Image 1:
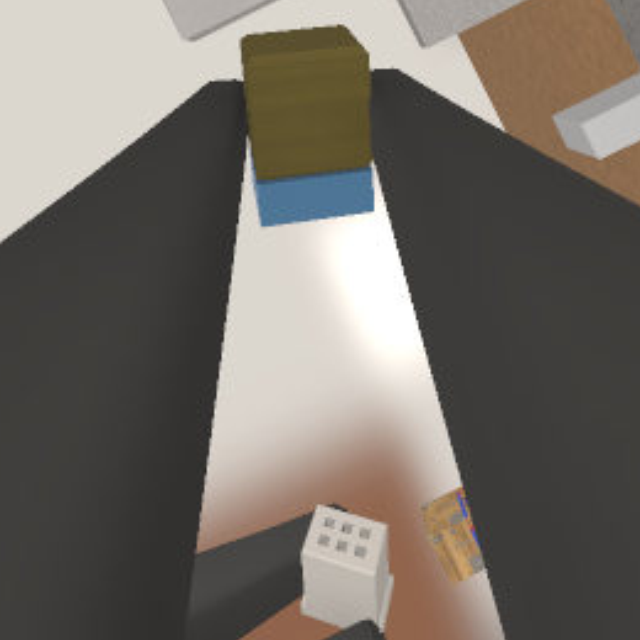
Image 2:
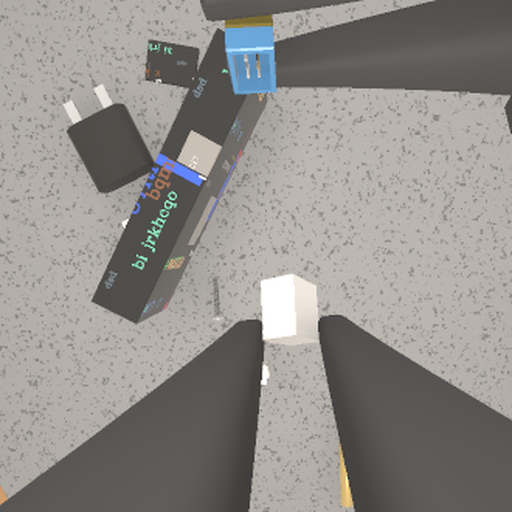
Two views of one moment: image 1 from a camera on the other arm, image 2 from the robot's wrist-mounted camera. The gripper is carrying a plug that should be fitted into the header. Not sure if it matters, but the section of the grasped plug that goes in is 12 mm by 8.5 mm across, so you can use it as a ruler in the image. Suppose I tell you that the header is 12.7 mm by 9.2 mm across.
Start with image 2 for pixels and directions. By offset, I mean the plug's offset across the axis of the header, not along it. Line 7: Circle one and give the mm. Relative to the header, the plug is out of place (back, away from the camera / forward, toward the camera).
Back, away from the camera, 0.9 mm
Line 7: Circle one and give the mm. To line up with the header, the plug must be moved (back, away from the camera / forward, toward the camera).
Forward, toward the camera, 0.9 mm
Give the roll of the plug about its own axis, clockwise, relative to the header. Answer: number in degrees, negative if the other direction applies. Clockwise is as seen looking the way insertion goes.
-28
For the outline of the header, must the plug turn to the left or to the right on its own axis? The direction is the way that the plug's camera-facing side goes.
Right
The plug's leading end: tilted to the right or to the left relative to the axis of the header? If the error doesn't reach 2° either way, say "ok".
ok
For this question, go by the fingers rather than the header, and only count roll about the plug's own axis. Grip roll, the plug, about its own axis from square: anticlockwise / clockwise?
Anticlockwise
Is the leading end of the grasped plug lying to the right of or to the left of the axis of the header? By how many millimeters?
Right, 6.6 mm
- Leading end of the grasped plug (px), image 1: (344, 537)
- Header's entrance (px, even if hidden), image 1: (310, 198)
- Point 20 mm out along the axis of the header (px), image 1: (318, 314)
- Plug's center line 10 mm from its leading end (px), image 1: (347, 581)
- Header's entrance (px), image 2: (252, 73)
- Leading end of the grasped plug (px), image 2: (289, 282)
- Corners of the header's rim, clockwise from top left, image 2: (232, 54), (268, 53), (271, 89), (238, 91)
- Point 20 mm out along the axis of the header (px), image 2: (255, 139)
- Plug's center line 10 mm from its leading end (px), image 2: (291, 323)
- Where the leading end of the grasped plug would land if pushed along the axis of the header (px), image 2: (277, 75)
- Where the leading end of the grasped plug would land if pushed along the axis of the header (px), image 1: (327, 222)
